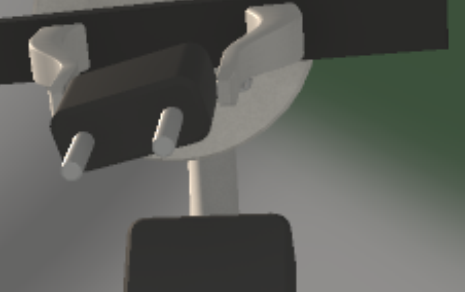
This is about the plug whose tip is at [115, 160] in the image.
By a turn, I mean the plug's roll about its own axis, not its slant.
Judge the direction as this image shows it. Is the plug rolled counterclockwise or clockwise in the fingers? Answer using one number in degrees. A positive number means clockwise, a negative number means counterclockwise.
-12.8
